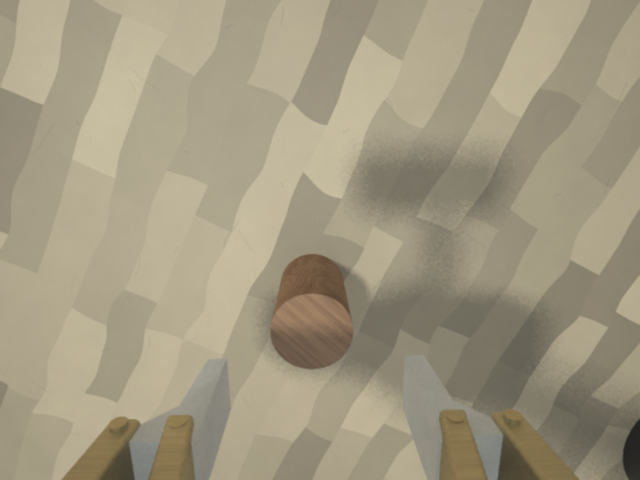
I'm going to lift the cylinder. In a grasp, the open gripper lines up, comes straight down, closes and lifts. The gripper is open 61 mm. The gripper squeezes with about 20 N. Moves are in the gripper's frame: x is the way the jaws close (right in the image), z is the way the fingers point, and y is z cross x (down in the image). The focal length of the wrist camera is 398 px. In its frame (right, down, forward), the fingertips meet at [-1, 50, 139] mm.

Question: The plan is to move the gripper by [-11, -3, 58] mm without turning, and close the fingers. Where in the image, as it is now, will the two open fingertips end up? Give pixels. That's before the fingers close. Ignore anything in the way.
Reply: [231, 307] and [355, 305]

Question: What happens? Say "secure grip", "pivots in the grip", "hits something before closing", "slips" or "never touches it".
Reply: secure grip

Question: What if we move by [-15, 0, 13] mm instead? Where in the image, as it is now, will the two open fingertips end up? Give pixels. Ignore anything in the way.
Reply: [196, 364] and [356, 361]

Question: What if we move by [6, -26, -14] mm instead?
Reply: [234, 336] and [438, 333]

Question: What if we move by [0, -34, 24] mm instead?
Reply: [236, 268] and [393, 266]

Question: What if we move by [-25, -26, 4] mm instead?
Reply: [154, 313] and [332, 310]

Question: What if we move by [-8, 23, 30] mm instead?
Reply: [228, 389] and [367, 387]

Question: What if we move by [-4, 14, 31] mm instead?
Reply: [236, 369] and [376, 366]

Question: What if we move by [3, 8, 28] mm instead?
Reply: [251, 360] and [395, 357]
